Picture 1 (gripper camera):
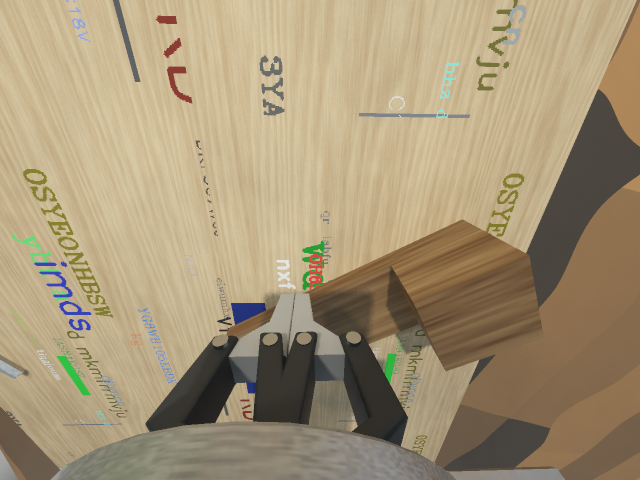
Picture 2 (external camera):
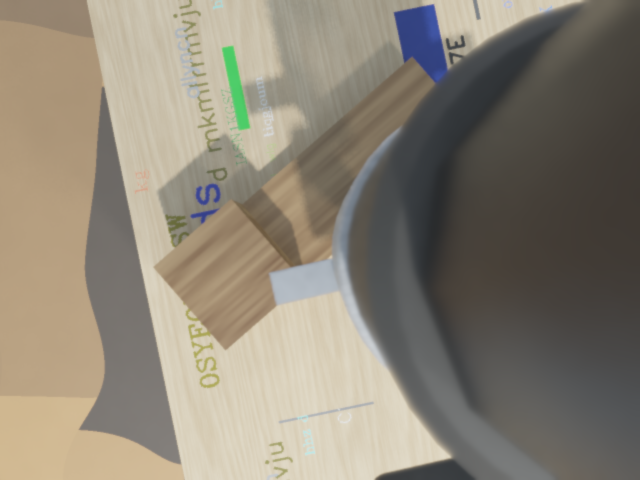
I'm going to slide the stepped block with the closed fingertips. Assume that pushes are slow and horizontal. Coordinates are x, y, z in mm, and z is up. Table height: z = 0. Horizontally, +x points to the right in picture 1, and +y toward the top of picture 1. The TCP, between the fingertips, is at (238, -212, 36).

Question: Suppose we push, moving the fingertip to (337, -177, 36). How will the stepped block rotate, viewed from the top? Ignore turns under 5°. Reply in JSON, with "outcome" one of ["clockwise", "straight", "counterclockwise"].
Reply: {"outcome": "straight"}

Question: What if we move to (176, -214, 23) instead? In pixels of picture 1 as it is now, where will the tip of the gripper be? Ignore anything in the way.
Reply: (168, 290)

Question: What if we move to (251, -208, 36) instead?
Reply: (324, 296)

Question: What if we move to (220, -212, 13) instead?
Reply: (264, 275)

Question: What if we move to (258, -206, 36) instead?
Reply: (341, 292)
